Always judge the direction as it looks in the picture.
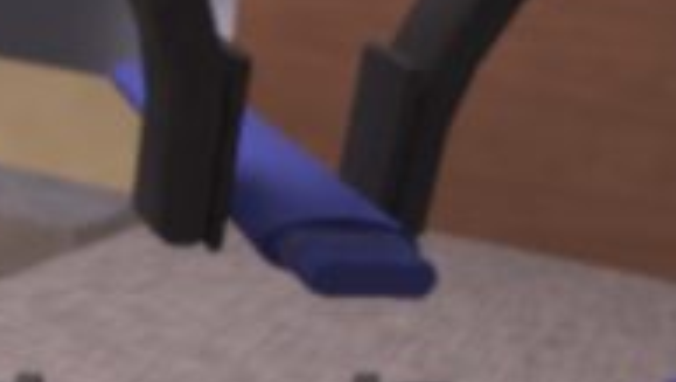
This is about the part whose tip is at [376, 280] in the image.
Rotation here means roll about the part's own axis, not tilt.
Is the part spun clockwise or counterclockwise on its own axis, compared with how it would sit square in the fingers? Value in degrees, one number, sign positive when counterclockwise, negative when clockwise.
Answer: -3
